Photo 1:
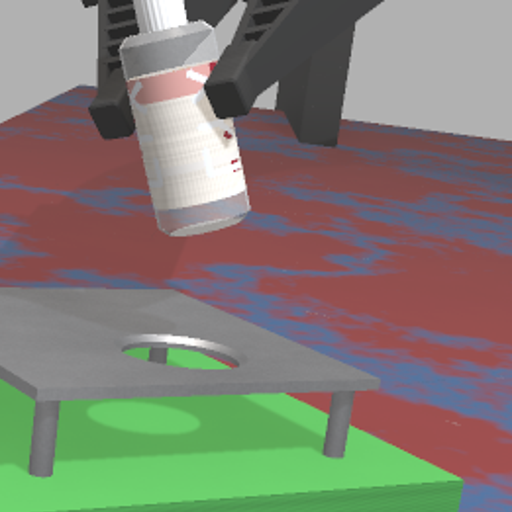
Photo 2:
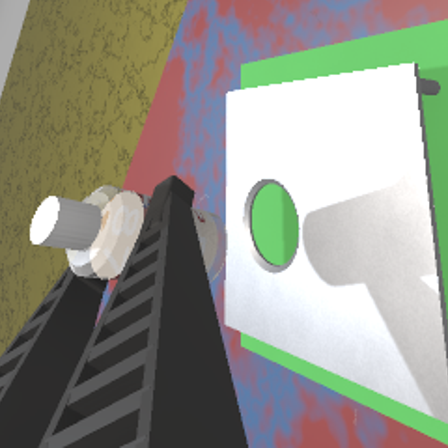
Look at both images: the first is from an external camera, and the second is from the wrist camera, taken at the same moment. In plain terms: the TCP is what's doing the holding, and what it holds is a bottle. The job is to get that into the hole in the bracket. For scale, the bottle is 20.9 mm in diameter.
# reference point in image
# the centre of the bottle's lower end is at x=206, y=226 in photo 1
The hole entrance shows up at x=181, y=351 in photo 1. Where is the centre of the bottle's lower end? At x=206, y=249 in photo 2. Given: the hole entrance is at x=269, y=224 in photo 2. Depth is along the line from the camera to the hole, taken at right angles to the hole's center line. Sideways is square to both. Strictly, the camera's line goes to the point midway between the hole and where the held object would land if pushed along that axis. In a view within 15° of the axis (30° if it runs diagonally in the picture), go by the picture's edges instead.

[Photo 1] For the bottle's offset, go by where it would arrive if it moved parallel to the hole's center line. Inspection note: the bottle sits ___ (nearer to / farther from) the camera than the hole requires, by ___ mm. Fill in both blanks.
Farther from, 3.5 mm

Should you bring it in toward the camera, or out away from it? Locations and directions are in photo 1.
In toward the camera

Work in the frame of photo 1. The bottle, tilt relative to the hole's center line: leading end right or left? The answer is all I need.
right
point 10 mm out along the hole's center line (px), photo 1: x=186, y=308
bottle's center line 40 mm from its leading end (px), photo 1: x=167, y=45
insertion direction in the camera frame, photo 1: [-0.12, 0.95, 0.30]
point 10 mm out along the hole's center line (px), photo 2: x=248, y=228
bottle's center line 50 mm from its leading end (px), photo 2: x=65, y=223
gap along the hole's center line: 28.2 mm
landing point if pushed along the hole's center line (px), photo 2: x=273, y=235
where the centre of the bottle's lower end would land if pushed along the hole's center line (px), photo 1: x=190, y=348

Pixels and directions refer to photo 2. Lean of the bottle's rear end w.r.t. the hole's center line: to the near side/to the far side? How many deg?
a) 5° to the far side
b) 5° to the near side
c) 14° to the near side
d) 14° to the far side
c
